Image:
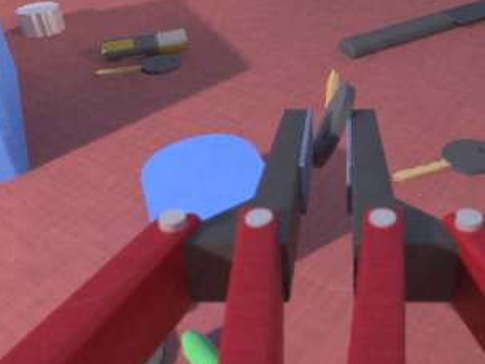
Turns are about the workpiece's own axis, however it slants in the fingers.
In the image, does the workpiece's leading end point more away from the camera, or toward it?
away
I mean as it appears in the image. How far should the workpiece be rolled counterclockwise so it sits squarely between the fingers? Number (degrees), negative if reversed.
27
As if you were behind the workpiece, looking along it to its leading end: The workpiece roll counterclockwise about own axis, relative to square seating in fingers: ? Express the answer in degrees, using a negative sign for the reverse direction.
-27
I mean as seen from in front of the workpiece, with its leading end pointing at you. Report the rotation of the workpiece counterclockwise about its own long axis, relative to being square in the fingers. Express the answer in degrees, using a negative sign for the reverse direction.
27
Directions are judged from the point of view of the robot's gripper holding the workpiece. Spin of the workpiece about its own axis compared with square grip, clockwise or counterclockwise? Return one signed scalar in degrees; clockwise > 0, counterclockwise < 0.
27
